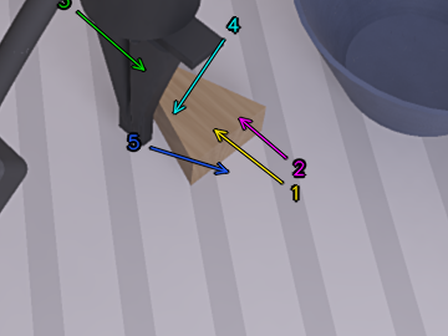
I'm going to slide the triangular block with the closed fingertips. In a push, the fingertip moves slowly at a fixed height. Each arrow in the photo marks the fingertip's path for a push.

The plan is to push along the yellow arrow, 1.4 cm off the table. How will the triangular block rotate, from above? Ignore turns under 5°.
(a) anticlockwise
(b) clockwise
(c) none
c
